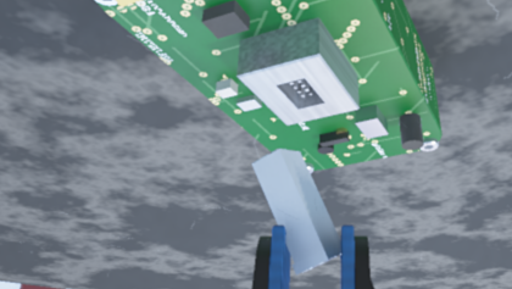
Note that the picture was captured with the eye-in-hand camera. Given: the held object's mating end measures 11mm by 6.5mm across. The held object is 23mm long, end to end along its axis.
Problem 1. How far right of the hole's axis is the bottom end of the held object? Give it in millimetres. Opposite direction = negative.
-5.1
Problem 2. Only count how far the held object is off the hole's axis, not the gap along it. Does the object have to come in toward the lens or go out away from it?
out
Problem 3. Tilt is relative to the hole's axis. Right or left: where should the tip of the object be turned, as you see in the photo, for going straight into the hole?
right
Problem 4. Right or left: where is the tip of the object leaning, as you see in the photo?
left
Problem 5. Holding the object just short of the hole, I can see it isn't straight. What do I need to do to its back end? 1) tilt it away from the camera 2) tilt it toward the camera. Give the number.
2
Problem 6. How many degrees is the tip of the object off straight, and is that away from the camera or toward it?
12°, toward the camera
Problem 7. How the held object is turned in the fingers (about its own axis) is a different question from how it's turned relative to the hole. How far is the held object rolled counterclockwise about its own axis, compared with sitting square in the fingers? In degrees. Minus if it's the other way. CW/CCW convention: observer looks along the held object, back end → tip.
+20
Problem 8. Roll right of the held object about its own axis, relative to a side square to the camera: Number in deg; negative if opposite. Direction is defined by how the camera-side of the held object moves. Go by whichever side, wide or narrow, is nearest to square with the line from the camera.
-21
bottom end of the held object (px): [276, 156]
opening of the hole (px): [301, 94]
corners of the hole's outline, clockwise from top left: [275, 85], [304, 77], [325, 103], [298, 109]
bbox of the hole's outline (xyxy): [275, 77, 325, 109]
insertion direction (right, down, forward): [-0.02, -0.86, 0.51]
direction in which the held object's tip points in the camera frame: [-0.42, -0.87, 0.26]
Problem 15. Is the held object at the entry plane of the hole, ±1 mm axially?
no
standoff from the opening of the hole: 18.3 mm
